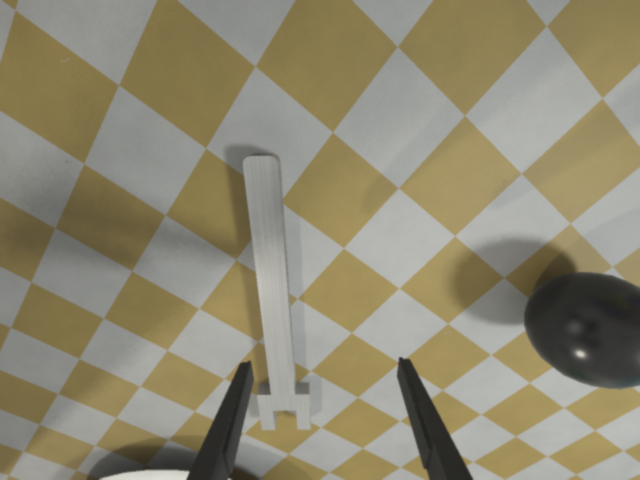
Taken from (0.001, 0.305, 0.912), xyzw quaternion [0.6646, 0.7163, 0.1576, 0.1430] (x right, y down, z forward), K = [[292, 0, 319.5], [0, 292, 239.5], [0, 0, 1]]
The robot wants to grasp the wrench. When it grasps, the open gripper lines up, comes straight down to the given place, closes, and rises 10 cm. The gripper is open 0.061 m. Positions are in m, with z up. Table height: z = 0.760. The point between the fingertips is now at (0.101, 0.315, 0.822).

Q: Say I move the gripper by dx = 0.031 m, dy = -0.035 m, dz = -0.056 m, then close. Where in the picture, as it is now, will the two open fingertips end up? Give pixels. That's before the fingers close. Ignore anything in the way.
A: (216, 330) and (312, 327)

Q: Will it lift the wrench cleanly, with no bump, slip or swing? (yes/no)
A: yes

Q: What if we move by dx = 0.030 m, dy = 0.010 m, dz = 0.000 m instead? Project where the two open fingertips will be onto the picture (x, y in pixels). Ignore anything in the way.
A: (276, 417) and (407, 415)

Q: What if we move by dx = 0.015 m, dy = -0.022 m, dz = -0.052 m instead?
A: (234, 315) and (335, 313)
